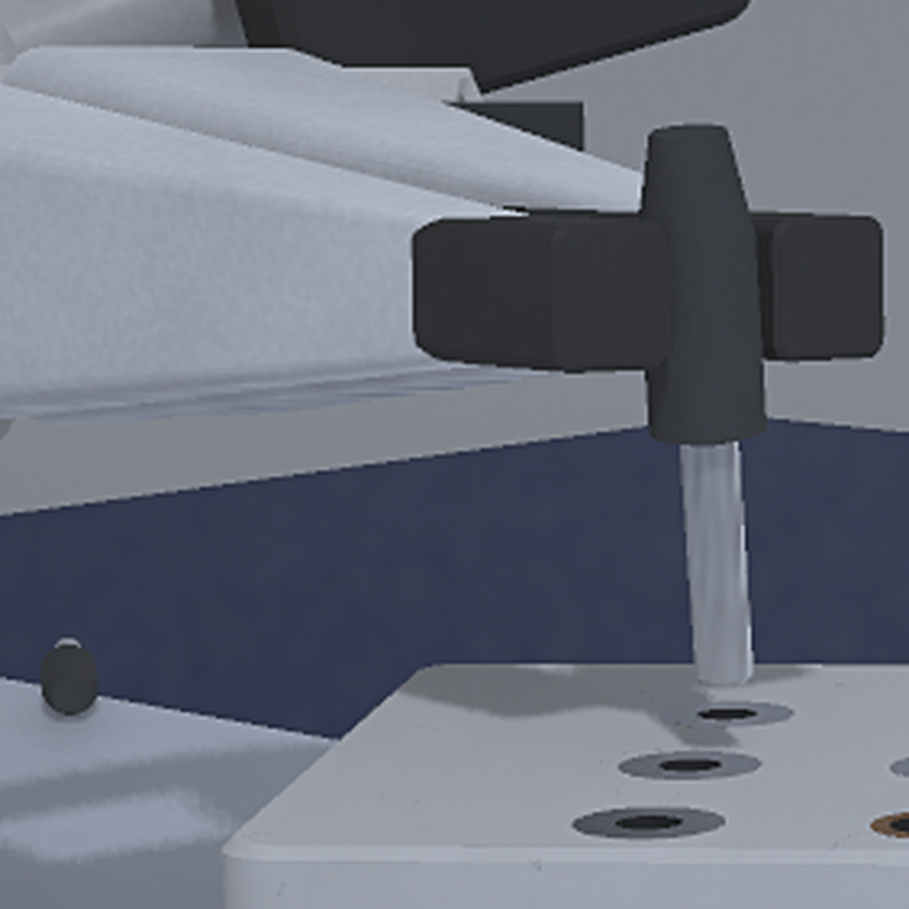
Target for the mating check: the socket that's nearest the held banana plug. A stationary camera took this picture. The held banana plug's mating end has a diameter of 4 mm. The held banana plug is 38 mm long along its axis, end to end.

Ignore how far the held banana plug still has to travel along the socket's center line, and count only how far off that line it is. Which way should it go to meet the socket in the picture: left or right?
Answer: Left
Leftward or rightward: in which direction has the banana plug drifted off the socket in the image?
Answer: Rightward
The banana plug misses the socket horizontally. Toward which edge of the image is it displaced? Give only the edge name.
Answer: right
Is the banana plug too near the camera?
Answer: No
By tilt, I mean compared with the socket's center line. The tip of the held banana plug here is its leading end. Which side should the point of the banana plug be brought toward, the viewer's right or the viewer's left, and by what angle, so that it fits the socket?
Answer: The viewer's left, 2°
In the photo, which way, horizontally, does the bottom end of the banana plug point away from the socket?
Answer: Right
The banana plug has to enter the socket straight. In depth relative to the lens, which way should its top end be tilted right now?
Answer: Away from the lens
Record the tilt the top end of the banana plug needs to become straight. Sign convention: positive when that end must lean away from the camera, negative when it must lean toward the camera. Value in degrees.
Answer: 7°
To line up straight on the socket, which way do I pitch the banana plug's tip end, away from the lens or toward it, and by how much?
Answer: Toward the lens, 7°
